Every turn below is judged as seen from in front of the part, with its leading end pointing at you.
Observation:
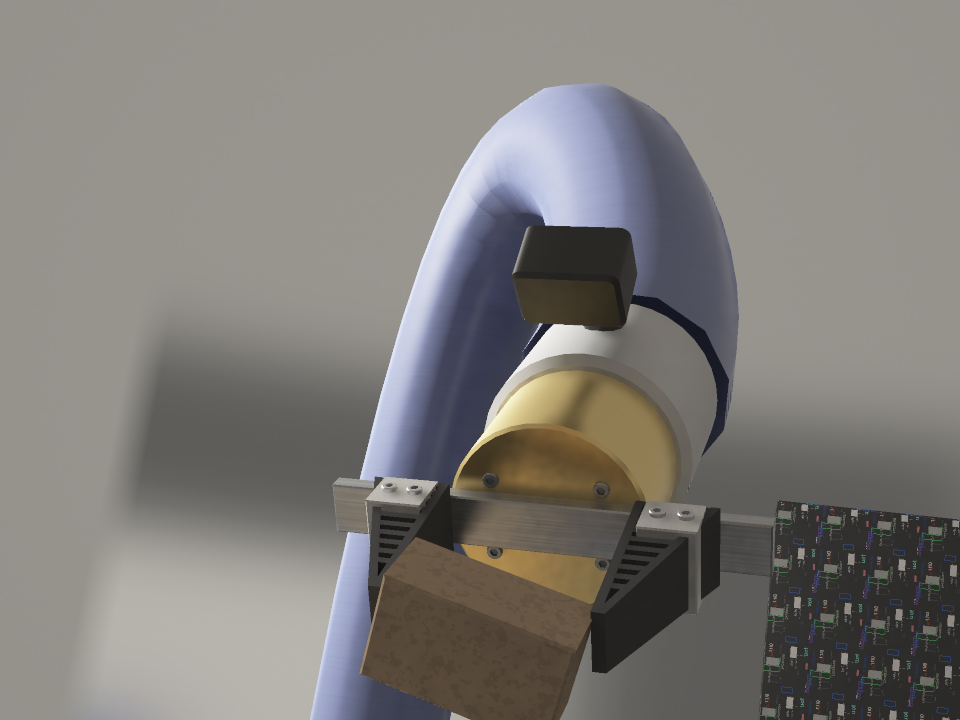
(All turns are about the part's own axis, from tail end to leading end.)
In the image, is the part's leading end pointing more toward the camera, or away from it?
toward

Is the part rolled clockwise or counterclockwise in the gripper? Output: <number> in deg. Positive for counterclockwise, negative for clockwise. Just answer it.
-16

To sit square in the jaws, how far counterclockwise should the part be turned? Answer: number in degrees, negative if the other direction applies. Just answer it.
16
